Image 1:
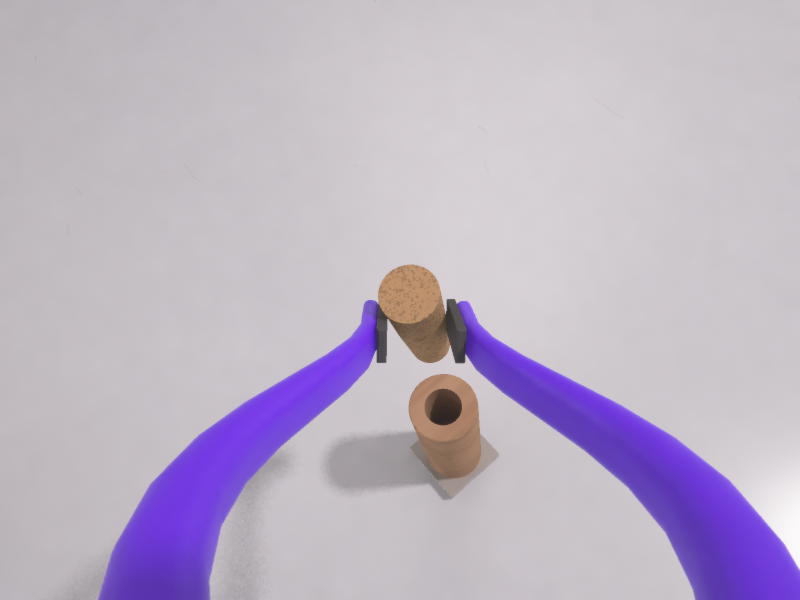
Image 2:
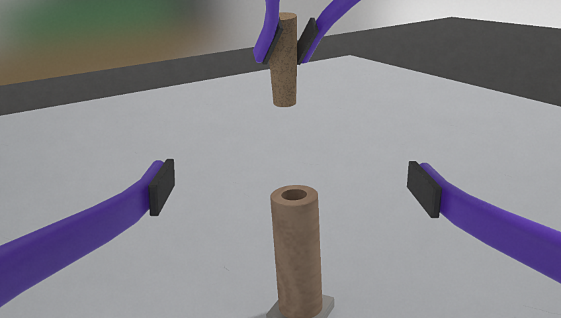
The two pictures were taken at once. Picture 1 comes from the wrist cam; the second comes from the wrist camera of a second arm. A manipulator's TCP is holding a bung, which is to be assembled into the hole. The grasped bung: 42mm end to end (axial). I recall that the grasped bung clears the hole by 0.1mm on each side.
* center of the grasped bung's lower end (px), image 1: (430, 343)
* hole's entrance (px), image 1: (443, 406)
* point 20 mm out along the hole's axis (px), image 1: (438, 388)
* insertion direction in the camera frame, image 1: [0.13, 0.45, 0.89]
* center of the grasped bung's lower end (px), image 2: (284, 102)
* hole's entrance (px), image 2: (294, 194)
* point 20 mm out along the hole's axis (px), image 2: (291, 158)
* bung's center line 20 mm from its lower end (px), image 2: (283, 63)
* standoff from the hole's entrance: 47.5 mm
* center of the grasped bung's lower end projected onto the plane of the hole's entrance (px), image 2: (290, 191)
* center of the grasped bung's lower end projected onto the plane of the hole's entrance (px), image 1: (442, 394)
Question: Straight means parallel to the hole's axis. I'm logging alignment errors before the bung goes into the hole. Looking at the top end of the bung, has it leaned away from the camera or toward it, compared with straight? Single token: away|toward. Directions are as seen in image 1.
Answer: toward
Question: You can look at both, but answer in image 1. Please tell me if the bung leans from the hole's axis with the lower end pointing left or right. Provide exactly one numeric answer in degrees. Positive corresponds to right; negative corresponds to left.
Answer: 3
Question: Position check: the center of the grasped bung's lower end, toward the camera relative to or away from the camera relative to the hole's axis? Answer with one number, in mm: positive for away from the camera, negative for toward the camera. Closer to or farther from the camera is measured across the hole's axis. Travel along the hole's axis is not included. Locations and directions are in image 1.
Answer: 4.3
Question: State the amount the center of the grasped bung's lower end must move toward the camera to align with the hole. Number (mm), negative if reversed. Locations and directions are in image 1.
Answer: 4.3
